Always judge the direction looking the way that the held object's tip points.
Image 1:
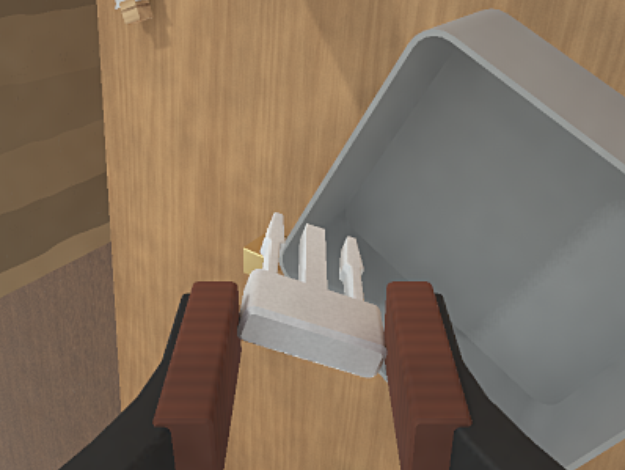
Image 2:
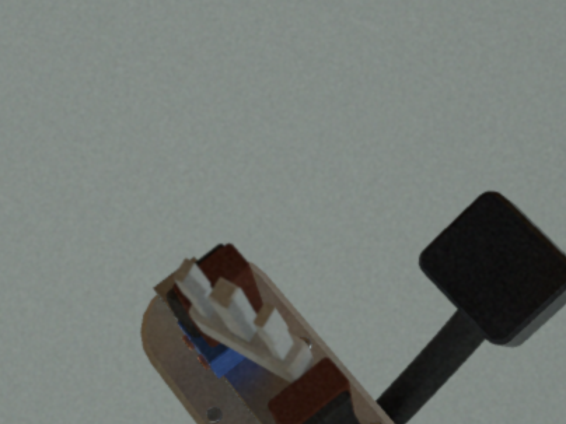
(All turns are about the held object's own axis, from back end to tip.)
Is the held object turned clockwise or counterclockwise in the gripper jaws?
clockwise

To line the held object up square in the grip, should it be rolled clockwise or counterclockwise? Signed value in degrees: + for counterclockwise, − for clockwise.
20

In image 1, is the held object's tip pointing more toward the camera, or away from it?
away

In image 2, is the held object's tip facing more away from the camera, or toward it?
toward
